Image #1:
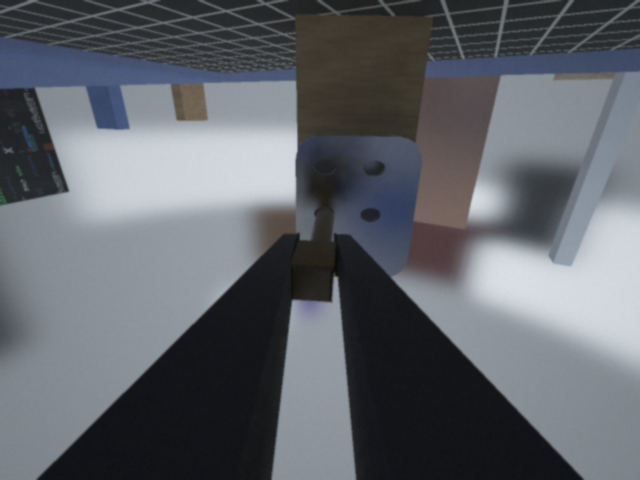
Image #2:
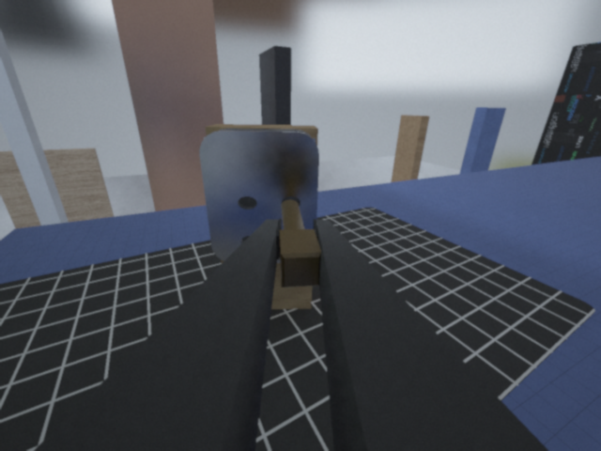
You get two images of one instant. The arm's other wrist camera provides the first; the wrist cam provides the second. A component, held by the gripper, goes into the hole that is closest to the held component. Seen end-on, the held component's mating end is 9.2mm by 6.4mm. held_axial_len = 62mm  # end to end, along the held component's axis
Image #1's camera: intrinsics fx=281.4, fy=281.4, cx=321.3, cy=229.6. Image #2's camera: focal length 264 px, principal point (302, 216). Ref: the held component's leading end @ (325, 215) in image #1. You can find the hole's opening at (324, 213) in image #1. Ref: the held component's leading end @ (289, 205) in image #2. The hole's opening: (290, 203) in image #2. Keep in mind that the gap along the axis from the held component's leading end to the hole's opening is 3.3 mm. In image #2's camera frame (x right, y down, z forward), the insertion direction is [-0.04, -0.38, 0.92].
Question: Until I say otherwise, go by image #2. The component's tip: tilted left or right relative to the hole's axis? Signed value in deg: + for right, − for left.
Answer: -4
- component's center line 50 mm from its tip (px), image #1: (315, 265)
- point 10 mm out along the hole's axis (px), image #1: (324, 220)
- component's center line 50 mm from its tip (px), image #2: (297, 252)
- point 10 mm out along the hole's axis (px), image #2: (291, 209)
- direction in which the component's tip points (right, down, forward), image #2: [-0.10, -0.38, 0.92]
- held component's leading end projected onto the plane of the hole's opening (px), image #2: (289, 203)
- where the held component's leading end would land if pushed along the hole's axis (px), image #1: (325, 213)
